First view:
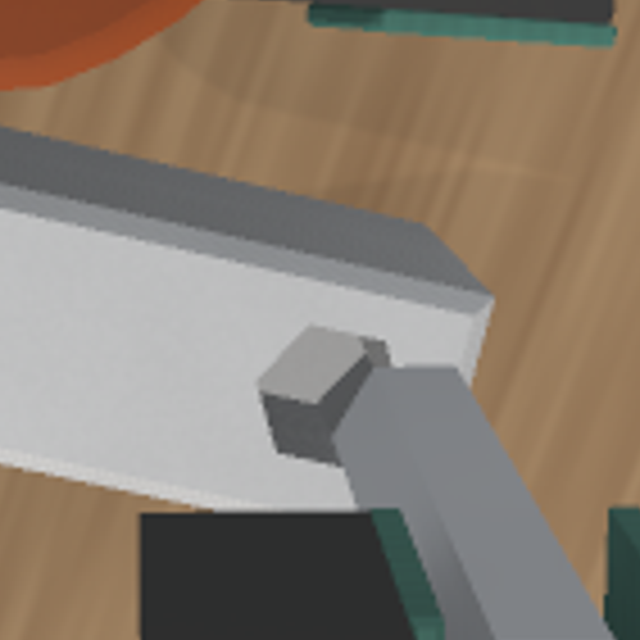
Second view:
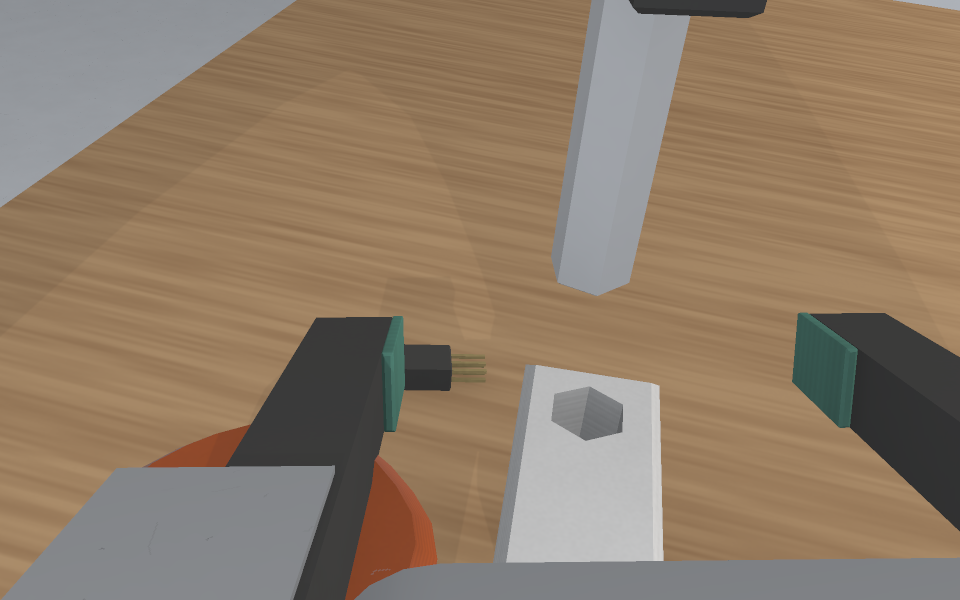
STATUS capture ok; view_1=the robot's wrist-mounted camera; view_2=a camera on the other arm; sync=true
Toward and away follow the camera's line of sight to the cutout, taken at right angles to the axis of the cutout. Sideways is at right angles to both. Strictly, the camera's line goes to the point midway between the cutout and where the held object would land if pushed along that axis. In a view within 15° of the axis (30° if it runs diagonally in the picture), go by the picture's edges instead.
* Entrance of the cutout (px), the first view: [330, 397]
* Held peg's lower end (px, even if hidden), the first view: [413, 434]
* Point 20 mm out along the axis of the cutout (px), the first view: [365, 458]
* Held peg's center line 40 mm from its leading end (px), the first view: [485, 591]
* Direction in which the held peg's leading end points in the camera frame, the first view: [-0.01, -0.25, 0.97]
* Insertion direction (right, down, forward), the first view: [-0.07, -0.25, 0.96]
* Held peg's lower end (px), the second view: [589, 272]
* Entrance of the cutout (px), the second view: [587, 412]
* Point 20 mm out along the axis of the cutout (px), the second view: [608, 312]
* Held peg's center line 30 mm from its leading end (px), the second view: [625, 81]
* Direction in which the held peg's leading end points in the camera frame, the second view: [-0.08, 0.78, 0.63]
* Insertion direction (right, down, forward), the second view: [-0.08, 0.81, 0.58]
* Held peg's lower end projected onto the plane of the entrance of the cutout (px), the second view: [565, 401]
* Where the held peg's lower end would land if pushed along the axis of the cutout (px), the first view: [364, 359]

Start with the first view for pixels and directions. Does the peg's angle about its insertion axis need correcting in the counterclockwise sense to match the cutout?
No.

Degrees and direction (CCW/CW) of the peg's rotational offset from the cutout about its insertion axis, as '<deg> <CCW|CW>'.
14 CCW

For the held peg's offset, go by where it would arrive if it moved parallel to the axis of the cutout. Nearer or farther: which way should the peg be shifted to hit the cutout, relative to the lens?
Farther

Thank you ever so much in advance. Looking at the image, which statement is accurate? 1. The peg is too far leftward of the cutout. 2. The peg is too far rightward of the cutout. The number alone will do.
2

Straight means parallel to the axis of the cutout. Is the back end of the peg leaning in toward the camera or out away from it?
toward

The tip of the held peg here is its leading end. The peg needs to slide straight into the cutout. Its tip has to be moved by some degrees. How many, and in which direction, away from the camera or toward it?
2 degrees, toward the camera.

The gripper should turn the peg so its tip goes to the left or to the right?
So the tip goes to the left.

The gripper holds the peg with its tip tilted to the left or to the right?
The tip is tilted to the right.
